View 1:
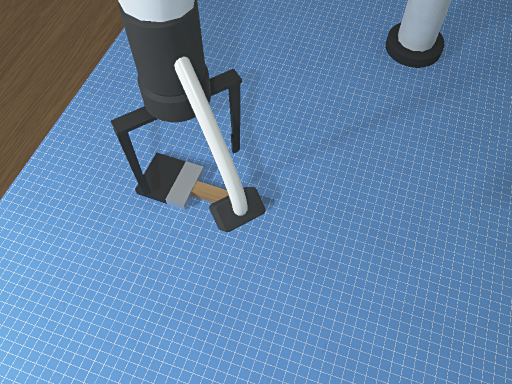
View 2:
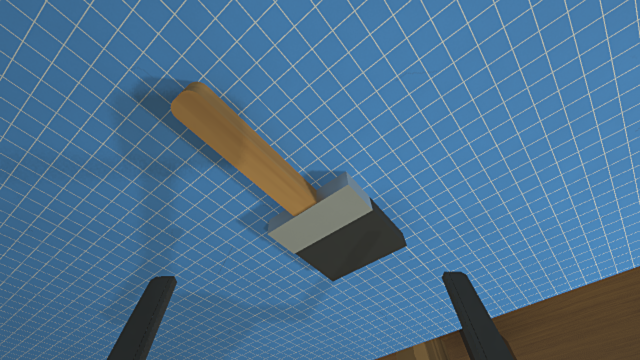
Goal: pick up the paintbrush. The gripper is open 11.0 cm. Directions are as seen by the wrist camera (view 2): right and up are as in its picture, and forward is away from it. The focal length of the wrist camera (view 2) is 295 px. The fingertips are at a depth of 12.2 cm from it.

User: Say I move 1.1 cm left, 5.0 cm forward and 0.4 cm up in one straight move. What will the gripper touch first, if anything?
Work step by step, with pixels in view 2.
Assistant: Path of the gripper's tip: (311, 276) to (294, 241)
Height above the table: 7.1 cm to 2.9 cm
Nothing is in the way.
Answer: Nothing
